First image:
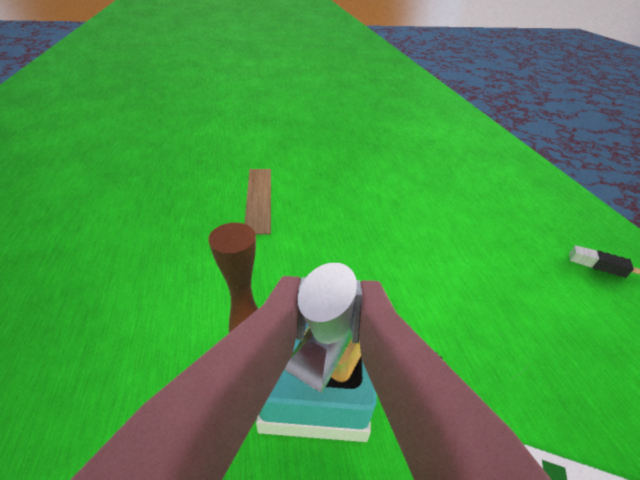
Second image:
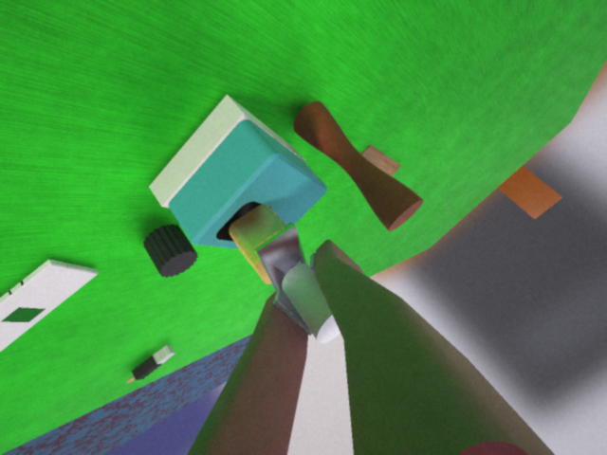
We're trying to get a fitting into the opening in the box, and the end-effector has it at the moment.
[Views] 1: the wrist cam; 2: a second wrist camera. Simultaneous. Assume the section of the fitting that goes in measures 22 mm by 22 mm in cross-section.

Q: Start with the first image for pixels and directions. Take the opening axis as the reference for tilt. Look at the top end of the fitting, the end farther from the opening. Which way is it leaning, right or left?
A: Left
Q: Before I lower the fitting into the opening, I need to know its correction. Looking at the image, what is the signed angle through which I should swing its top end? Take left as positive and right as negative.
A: -5.7°
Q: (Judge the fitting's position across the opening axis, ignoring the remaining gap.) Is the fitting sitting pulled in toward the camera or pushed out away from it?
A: Pushed out away from the camera, 3.2 mm.
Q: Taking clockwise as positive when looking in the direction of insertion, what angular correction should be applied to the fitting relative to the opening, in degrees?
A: -28.0°
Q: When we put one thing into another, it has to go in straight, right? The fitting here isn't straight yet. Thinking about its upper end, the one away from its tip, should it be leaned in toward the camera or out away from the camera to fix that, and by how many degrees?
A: Out away from the camera, 11.6 degrees.
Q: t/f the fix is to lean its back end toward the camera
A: false
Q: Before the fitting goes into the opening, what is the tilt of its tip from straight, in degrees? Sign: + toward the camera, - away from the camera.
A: -11.6°
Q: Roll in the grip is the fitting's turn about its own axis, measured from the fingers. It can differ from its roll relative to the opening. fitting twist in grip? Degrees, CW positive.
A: +27.6°
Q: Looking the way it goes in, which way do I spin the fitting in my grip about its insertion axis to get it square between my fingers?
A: Counterclockwise
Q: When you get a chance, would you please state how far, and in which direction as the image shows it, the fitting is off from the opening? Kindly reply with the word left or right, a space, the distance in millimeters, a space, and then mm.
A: left 0.8 mm
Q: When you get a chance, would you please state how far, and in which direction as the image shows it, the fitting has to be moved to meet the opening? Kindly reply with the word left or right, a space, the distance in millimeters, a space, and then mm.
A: right 0.8 mm
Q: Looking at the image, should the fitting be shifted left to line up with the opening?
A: No
